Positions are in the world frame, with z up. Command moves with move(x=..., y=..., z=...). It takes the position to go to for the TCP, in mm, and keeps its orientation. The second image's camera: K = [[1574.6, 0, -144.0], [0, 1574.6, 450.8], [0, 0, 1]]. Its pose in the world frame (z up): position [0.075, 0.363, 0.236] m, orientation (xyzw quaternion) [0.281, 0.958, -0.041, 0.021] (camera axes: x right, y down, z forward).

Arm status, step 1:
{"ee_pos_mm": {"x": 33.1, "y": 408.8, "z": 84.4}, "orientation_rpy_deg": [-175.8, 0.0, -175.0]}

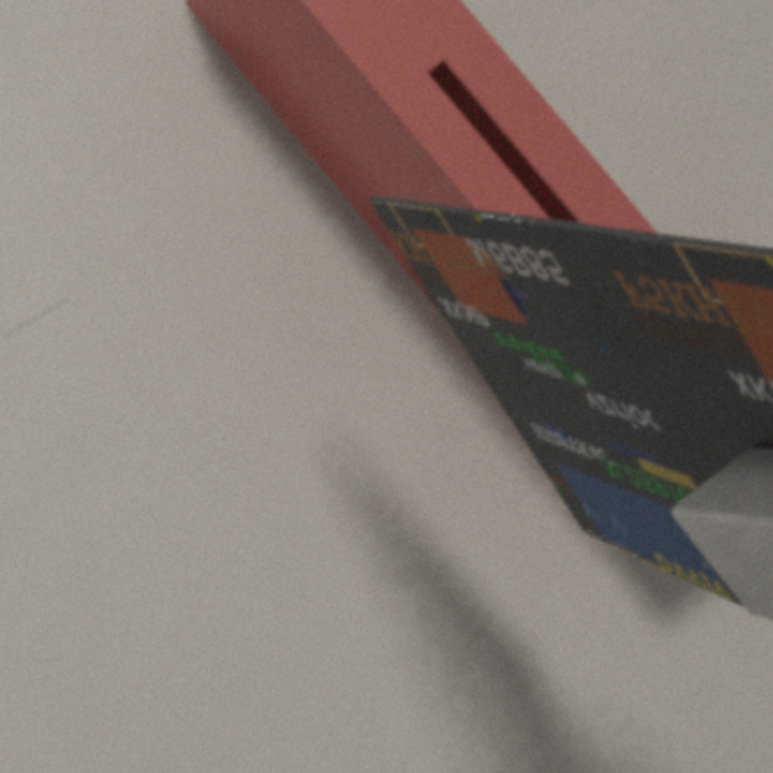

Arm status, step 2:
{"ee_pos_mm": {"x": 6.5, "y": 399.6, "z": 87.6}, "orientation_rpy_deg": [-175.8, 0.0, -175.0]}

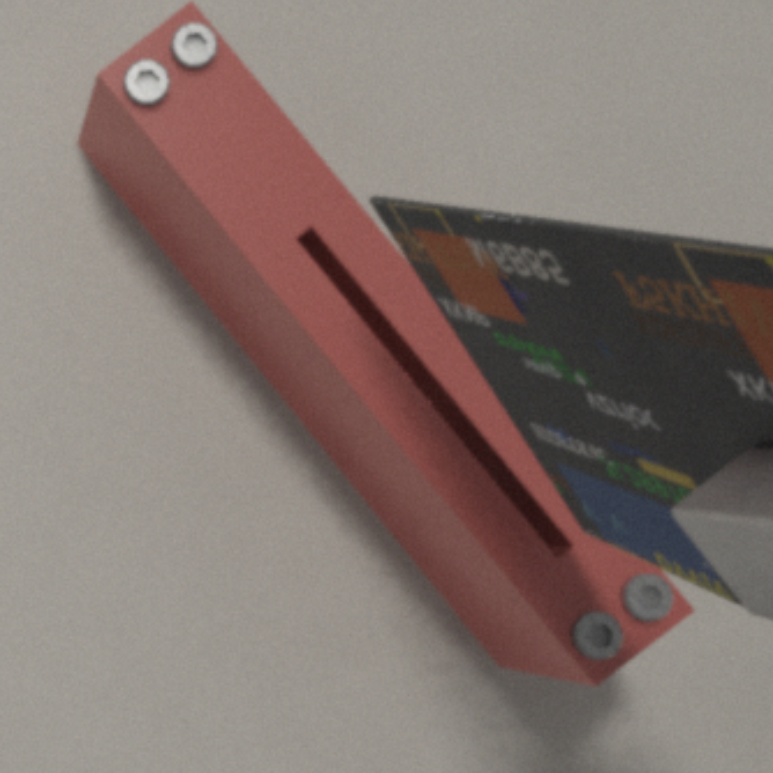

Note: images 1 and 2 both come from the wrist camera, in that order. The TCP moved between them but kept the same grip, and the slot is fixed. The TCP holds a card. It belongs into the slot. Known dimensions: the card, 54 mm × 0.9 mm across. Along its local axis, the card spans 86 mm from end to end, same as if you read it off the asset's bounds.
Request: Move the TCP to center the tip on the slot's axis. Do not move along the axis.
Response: move(x=7.6, y=399.8, z=87.6)
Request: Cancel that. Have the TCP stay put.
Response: move(x=6.5, y=399.6, z=87.6)
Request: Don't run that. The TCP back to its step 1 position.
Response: move(x=33.1, y=408.8, z=84.4)
